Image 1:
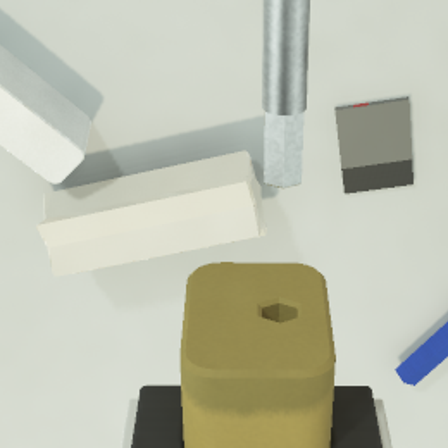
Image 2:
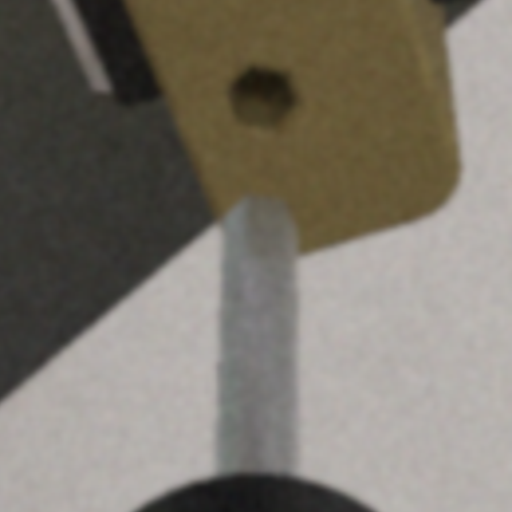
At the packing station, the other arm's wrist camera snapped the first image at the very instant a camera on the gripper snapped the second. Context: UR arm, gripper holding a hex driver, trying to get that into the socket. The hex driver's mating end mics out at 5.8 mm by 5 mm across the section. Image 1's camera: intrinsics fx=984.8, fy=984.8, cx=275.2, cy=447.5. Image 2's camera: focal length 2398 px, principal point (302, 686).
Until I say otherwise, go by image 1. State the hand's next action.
It's lined up and straight, so guide it straight in.
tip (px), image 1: (282, 180)
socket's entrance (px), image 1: (279, 309)
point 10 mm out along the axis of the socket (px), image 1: (281, 248)
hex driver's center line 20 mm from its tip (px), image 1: (286, 26)
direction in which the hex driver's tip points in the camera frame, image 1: [-0.02, 0.78, 0.62]
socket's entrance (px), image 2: (261, 101)
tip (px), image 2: (260, 223)
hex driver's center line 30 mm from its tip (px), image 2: (257, 446)
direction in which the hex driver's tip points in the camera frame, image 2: [-0.01, -0.65, 0.76]
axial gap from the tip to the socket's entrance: 20.0 mm
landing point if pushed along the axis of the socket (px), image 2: (261, 102)
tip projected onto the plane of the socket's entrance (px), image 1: (279, 309)
